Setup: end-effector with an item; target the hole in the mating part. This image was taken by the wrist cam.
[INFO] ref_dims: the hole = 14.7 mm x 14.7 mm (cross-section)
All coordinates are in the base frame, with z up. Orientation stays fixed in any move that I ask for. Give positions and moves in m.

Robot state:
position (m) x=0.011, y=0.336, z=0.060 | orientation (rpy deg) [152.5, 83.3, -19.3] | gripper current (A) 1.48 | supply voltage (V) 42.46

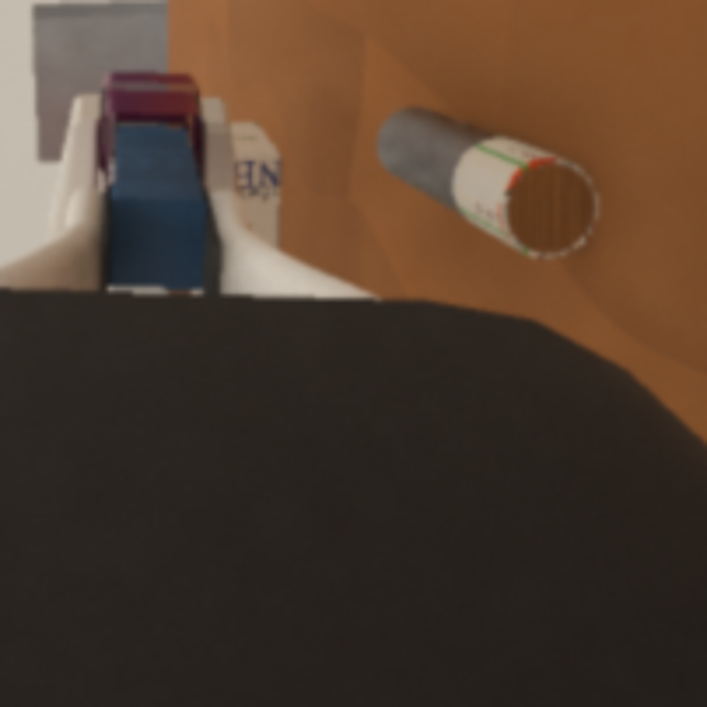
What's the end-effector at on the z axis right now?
0.060 m
